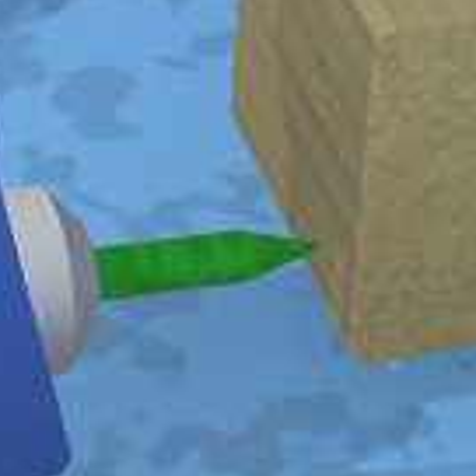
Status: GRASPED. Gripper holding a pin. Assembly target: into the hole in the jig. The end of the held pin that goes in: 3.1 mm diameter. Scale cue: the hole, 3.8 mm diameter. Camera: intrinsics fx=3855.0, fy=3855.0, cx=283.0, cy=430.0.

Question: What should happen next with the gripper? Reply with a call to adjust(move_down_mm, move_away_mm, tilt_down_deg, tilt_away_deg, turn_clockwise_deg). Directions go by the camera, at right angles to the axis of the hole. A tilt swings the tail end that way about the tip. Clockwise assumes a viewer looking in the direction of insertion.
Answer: adjust(-8.8, 0.5, 3, 1, 0)

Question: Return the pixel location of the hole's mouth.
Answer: [323, 88]

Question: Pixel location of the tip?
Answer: [317, 246]

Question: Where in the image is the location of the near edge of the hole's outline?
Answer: [332, 86]

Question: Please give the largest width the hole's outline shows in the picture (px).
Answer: 65 px

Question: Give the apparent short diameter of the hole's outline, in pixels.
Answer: 18 px

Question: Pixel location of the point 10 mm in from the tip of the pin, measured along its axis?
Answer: [150, 267]

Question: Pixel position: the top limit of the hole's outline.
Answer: [318, 56]

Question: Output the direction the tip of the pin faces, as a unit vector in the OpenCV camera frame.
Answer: [0.95, -0.13, 0.29]

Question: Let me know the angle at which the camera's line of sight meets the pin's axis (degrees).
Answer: 72 degrees

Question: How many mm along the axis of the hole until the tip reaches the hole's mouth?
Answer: 2.1 mm

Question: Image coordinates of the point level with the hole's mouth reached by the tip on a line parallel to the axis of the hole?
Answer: [351, 240]
